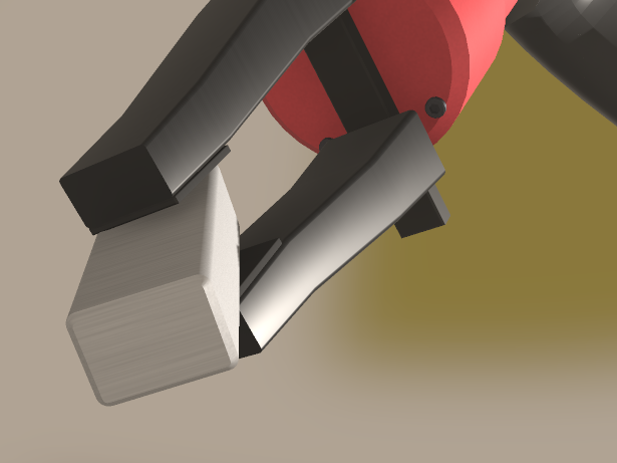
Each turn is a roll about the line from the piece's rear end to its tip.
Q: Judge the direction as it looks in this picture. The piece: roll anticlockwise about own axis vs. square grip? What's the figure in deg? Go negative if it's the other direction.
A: -10
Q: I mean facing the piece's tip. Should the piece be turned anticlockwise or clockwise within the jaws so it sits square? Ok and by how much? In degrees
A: anticlockwise, 10 deg
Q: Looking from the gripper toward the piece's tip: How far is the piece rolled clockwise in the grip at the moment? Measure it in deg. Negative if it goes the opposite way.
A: -10
